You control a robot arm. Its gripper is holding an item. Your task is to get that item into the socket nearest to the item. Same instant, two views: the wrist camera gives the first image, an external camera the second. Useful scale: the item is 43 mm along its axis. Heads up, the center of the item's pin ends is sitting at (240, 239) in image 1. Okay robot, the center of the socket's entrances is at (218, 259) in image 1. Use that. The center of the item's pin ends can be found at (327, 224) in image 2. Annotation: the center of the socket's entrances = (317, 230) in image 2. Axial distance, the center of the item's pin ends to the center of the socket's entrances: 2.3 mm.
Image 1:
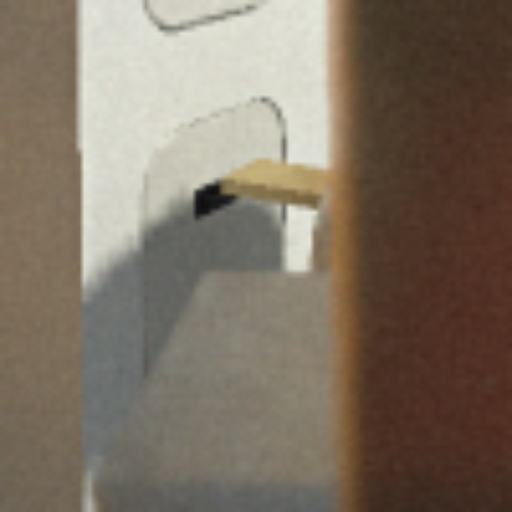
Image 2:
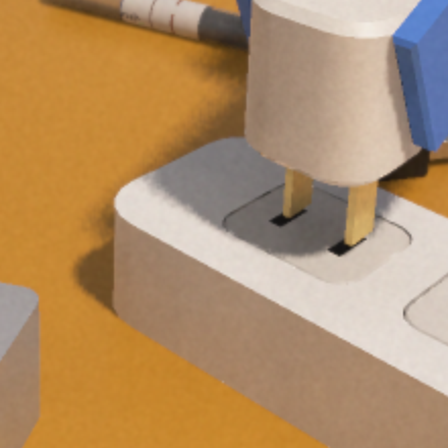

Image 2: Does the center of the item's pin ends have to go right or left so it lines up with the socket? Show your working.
Leading end at (327, 224), socket at (317, 230)
Gap along the axis ≈ 2.3 mm
Pushed straight in, it lands at (326, 235)
Its miss has a component of 9.8 px right
Scale that way ≈ 5.88 px/mm
Offset = 9.8 / 5.88 = 1.7 mm
Answer: Left

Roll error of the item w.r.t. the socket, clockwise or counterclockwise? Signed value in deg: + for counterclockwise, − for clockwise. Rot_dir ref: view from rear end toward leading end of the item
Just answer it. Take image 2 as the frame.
3

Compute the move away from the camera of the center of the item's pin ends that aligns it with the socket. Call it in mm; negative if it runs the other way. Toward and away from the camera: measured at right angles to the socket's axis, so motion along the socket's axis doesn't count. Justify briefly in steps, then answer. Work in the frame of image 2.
Image 2: leading end at (327, 224), socket at (317, 230)
Image 1: leading end at (240, 239), socket at (218, 259)
Let g be the gap along the axis, d the offset away from image 2's camera, and s the offset to the right in image 2
s ≈ 1.7 mm
In image 2 it looks 1.1 mm out along the axis: 0.85 g + 0.53 d = 1.1
In image 1 it looks -2.2 mm across the axis (down is positive): 0.85 d - 0.52 s = -2.2
Solving: g = 2.3 mm, d = -1.5 mm
Answer: 1.5
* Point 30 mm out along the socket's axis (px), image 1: (500, 317)
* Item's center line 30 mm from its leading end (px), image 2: (340, 63)
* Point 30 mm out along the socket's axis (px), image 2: (329, 70)
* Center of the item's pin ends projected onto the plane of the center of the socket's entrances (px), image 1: (220, 235)

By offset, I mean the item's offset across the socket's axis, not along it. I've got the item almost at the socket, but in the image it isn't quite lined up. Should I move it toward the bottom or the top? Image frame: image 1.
bottom

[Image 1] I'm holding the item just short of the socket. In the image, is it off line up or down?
up
